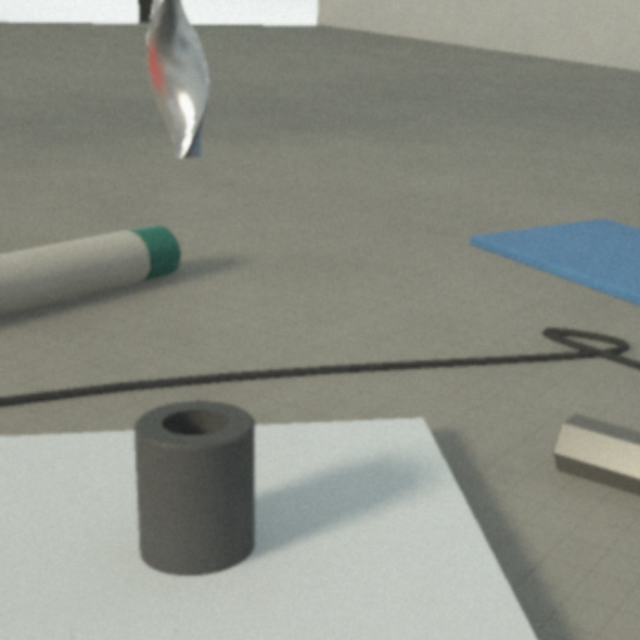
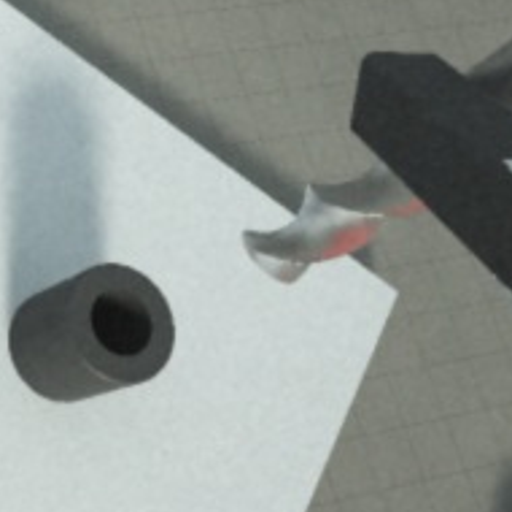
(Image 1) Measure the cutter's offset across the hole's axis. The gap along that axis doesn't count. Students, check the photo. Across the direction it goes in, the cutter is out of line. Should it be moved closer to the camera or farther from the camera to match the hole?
Closer

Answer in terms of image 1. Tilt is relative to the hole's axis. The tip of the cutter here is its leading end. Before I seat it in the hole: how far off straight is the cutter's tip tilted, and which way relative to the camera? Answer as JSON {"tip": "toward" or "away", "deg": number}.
{"tip": "toward", "deg": 10}

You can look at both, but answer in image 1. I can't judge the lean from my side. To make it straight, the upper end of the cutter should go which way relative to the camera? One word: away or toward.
toward

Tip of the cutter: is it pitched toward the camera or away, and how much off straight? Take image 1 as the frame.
Toward, 10°

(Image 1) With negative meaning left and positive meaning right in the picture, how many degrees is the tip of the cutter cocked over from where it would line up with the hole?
6°
